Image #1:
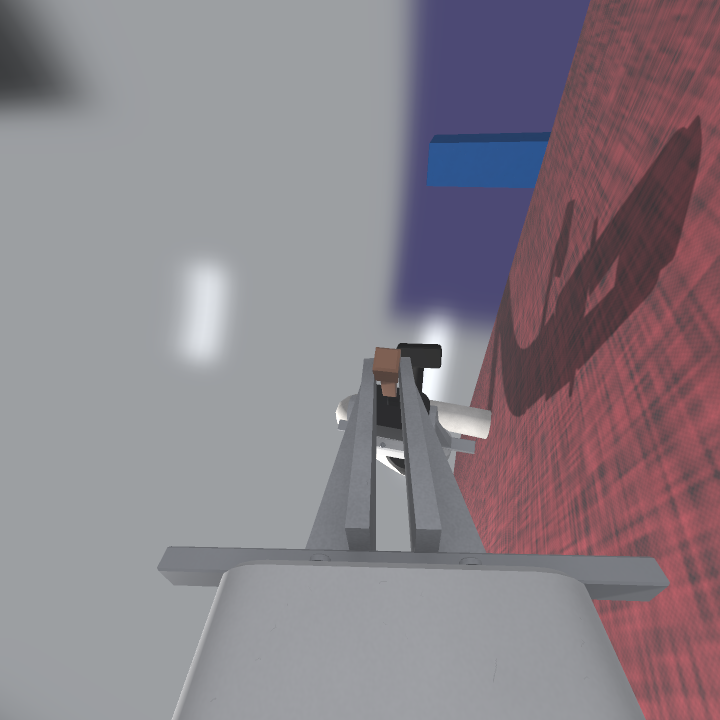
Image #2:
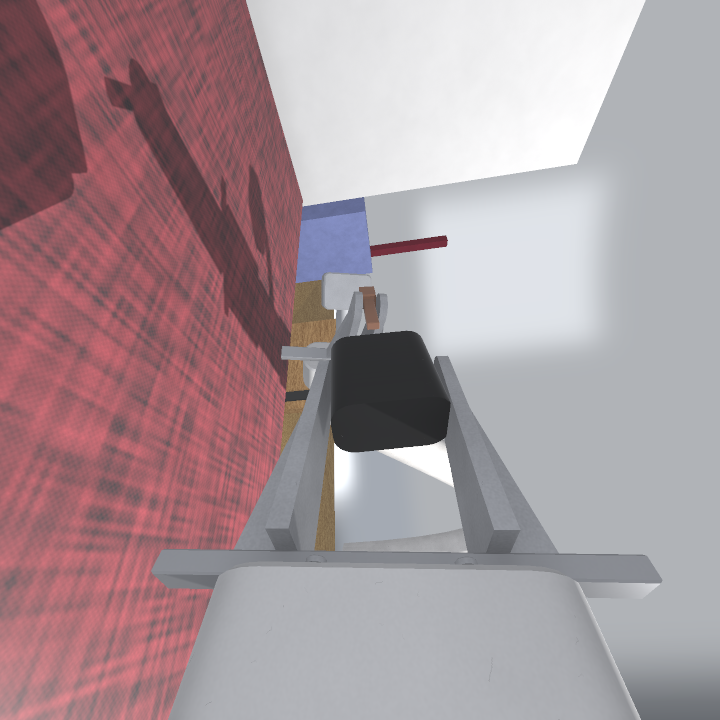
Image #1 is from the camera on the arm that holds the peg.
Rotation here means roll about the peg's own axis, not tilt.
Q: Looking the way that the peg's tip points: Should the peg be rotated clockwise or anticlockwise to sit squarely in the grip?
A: Anticlockwise

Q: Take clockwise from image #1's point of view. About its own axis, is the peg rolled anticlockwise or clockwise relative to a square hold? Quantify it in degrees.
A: 9° clockwise

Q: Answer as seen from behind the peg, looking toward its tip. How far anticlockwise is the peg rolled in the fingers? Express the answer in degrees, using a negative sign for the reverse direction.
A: -9

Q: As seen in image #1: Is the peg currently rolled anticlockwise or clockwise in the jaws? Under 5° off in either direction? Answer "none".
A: Clockwise
